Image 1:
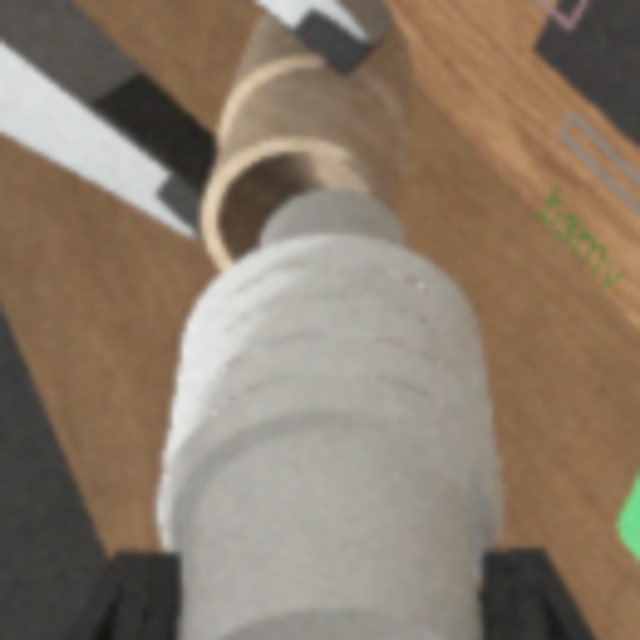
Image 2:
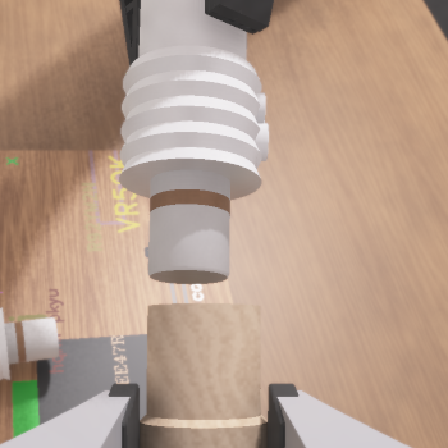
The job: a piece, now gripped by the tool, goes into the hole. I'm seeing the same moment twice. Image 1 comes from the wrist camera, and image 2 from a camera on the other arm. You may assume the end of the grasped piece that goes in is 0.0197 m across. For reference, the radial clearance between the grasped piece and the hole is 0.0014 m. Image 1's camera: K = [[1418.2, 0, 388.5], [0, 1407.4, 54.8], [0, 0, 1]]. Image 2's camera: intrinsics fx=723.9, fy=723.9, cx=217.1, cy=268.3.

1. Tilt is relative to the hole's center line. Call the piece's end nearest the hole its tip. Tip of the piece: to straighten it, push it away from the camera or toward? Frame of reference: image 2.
Away

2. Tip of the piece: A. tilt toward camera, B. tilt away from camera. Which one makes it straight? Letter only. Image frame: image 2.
B

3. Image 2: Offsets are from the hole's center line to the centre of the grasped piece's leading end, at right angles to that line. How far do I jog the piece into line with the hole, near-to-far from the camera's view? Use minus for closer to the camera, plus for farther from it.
-4 mm

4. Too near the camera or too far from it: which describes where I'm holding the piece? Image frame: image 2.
Too far from it.

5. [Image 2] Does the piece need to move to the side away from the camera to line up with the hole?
No

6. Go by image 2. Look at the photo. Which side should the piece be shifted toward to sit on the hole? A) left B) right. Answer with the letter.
B

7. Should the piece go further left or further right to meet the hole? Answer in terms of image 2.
right

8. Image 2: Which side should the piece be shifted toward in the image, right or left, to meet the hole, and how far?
Right, 4 mm
